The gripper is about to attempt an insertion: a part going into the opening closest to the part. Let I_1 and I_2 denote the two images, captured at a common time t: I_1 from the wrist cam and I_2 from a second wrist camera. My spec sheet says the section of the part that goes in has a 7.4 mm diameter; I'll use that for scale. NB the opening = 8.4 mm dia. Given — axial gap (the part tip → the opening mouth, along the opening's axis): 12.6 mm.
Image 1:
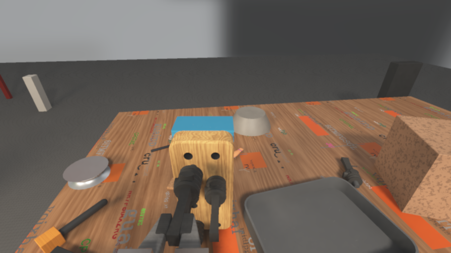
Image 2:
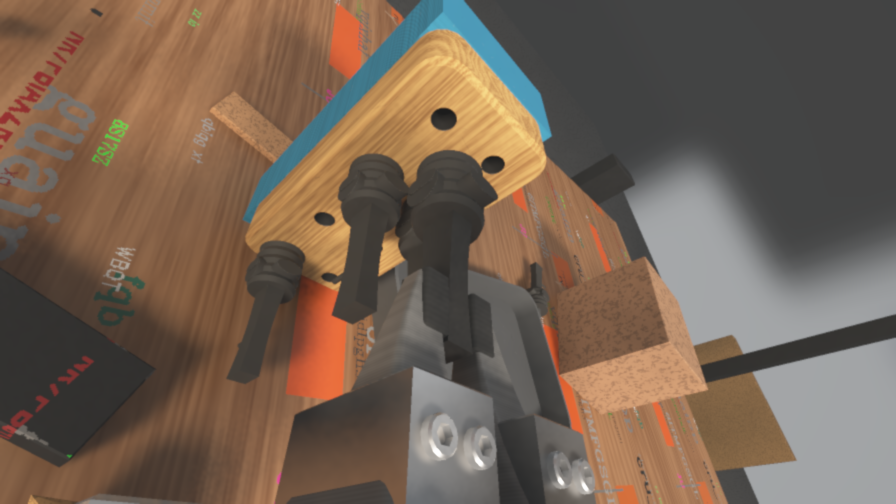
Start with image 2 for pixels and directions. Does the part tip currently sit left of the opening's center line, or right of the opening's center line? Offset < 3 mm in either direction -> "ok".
ok

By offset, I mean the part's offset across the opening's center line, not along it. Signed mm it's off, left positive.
-2.3 mm

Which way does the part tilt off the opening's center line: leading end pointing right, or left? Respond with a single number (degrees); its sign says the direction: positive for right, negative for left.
2.0

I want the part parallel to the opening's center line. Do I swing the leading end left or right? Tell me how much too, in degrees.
2.0° left

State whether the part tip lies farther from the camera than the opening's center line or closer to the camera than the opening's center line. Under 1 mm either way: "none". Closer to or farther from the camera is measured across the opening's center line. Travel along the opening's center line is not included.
farther

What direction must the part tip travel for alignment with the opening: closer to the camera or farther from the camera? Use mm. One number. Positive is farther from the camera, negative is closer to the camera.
-6.5

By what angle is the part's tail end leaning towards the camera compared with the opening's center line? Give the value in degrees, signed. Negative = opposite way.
2.3

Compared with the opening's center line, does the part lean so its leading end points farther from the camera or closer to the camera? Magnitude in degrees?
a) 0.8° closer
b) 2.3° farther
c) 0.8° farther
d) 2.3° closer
b
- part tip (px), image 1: (193, 167)
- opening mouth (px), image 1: (188, 156)
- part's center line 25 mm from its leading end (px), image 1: (187, 187)
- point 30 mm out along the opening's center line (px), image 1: (182, 178)
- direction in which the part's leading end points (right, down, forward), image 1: [0.04, -0.49, 0.87]
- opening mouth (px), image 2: (443, 119)
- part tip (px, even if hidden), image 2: (450, 159)
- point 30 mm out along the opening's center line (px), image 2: (443, 180)
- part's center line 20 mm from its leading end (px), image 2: (448, 201)
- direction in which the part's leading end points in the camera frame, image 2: [0.04, -0.75, 0.66]
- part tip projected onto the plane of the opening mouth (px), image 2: (450, 136)
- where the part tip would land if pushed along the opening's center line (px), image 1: (195, 158)
